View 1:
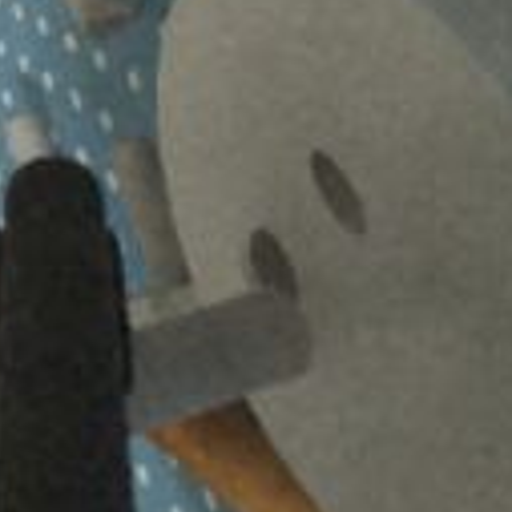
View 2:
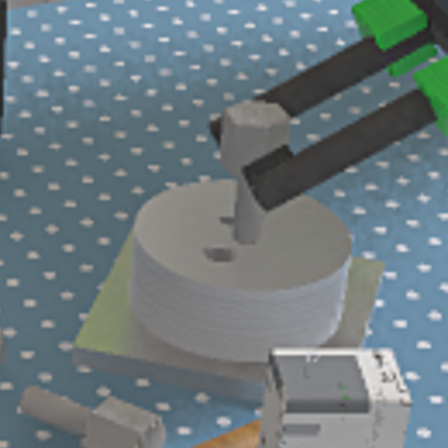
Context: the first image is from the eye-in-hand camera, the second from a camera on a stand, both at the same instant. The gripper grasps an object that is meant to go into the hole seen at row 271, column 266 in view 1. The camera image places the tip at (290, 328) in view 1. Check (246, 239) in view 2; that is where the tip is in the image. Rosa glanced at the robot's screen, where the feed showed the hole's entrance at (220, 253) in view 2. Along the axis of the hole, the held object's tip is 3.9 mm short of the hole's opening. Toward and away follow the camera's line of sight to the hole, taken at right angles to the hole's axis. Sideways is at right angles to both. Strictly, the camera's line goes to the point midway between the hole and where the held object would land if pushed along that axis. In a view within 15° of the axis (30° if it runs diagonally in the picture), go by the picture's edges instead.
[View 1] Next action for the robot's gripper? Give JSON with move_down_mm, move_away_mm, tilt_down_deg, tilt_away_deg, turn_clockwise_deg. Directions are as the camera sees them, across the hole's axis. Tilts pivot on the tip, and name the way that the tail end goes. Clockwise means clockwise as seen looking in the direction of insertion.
{"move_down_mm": -6.4, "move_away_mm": 6.3, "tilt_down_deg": 3, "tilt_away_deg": 2, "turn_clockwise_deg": 0}
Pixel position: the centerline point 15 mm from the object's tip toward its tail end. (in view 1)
(179, 365)
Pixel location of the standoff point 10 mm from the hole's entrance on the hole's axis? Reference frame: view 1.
(199, 297)
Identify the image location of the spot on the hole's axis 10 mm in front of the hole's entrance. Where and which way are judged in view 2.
(223, 226)
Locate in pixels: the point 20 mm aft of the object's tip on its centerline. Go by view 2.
(251, 185)
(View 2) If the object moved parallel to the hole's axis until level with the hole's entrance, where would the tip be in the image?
(245, 249)
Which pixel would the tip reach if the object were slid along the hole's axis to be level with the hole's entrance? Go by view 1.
(316, 317)
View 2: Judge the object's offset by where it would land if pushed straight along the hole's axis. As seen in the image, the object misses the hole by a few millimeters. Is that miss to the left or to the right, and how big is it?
To the right, 8.1 mm
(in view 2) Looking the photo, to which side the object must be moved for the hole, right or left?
Left
